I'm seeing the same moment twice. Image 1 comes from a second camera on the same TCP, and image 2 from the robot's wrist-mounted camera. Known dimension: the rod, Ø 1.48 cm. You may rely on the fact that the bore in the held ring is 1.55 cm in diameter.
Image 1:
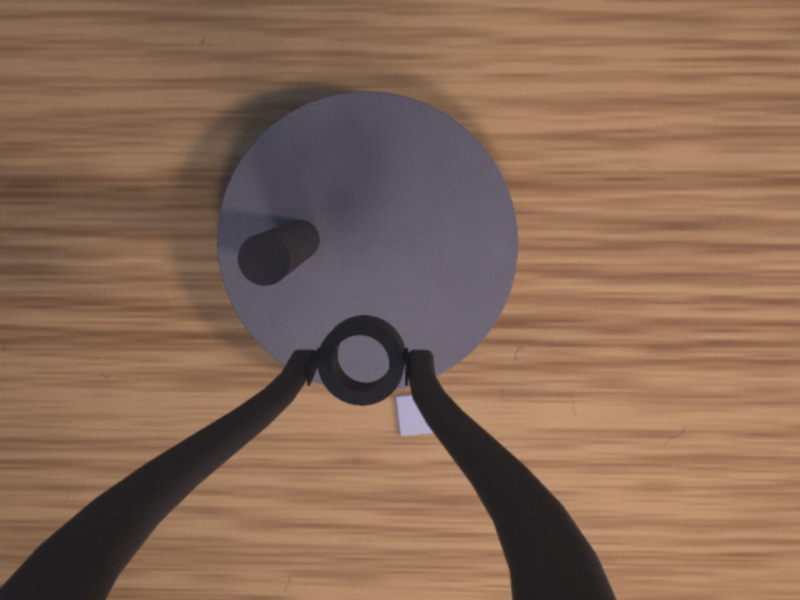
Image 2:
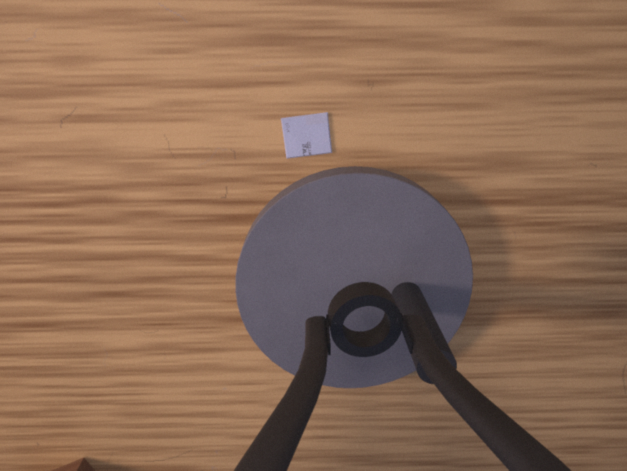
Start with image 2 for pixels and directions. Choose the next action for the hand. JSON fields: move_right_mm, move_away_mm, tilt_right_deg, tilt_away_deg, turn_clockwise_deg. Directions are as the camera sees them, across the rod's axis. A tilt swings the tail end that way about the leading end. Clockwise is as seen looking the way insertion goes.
{"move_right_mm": 18.6, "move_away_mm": 34.3, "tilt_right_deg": -2, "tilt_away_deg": -4, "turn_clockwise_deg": 0}
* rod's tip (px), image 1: (263, 260)
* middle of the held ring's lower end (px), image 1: (364, 355)
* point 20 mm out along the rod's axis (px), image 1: (244, 270)
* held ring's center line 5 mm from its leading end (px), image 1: (362, 360)
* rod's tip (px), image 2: (436, 367)
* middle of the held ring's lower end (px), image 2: (361, 312)
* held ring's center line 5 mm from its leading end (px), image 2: (364, 320)
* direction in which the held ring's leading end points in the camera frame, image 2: [-0.07, -0.39, 0.92]
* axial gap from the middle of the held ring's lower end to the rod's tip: 5.1 mm
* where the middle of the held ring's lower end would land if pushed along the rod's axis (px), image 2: (360, 304)
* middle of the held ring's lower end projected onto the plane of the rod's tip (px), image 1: (366, 350)
